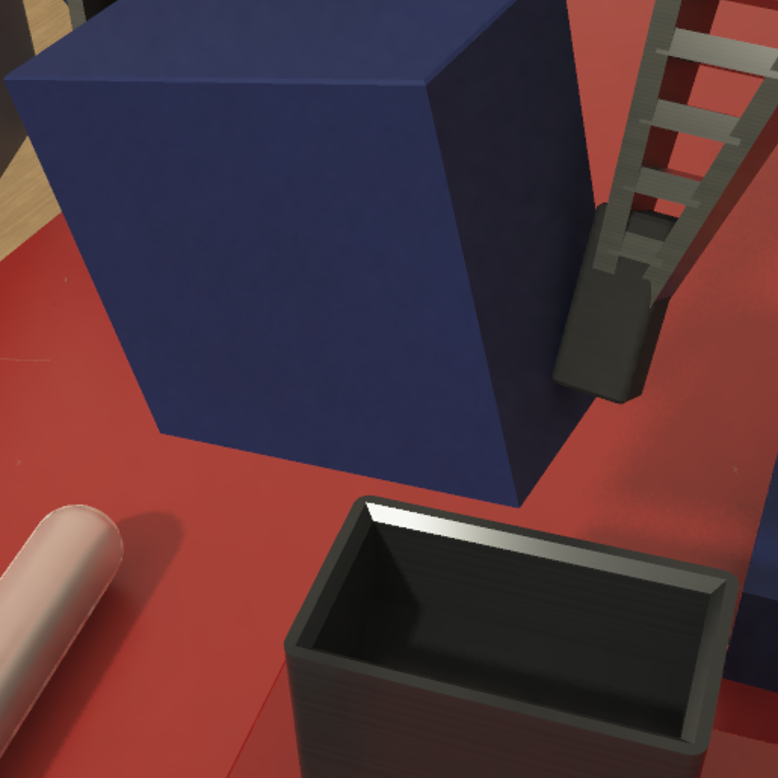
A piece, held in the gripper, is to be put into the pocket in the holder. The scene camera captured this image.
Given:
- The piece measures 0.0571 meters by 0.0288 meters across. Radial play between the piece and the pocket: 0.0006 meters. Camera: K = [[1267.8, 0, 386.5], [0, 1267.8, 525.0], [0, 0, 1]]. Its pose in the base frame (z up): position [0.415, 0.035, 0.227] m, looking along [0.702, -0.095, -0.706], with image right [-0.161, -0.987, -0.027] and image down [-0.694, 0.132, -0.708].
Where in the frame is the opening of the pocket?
[514, 612]
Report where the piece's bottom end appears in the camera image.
[380, 403]
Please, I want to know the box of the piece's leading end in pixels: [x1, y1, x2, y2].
[161, 320, 618, 511]
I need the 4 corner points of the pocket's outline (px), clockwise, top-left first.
[373, 512], [712, 585], [682, 730], [311, 639]
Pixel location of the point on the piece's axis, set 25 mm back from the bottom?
[333, 241]
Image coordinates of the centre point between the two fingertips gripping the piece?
[340, 304]
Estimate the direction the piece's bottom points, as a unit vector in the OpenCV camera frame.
[0.23, 0.73, 0.64]
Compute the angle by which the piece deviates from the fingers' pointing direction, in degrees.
32
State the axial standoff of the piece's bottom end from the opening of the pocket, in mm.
44
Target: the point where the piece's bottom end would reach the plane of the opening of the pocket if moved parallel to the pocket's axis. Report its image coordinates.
[388, 616]
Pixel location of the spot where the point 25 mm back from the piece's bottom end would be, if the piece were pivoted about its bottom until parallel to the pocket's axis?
[374, 244]
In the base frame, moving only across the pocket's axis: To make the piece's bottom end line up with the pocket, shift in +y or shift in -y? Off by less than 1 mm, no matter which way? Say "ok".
-y
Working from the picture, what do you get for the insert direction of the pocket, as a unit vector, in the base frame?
[0.00, 0.00, -1.00]
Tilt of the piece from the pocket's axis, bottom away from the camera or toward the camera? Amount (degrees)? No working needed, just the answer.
3 degrees toward
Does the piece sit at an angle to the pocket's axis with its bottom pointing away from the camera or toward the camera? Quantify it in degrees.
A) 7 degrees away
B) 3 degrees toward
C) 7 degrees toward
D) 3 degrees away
B
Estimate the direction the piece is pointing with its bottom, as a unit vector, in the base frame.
[-0.10, -0.19, -0.98]
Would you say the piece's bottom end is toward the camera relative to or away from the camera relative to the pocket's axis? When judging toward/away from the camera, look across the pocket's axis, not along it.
toward
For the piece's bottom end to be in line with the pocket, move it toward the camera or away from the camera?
away
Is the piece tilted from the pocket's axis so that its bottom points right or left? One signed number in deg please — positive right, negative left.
+12
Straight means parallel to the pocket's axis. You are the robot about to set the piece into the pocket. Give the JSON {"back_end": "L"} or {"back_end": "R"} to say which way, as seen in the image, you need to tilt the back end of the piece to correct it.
{"back_end": "R"}
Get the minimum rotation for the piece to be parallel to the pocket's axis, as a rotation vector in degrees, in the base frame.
[11, -6, 0]
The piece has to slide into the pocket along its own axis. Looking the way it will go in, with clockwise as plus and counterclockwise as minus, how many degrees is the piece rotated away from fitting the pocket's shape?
+12°
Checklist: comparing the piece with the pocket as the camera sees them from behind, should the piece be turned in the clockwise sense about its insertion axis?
No
